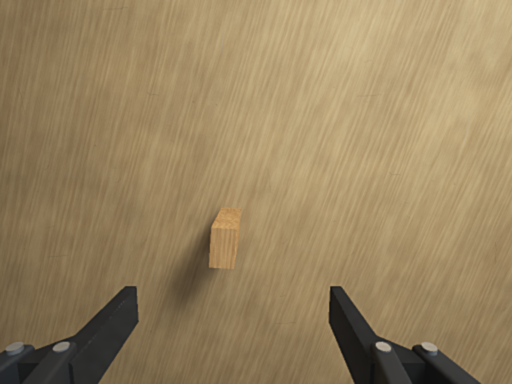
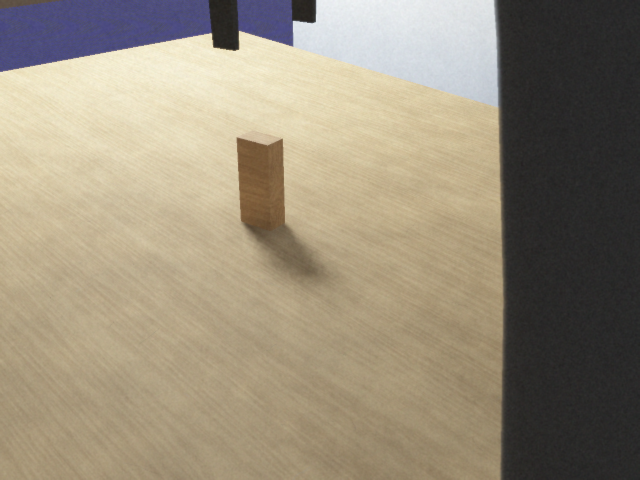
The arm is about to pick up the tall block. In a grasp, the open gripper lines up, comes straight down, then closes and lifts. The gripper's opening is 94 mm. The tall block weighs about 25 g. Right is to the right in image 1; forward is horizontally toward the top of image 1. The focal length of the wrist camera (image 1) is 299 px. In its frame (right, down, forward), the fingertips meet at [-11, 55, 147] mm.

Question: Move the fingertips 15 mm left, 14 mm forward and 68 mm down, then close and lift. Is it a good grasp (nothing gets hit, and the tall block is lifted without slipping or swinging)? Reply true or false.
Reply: false
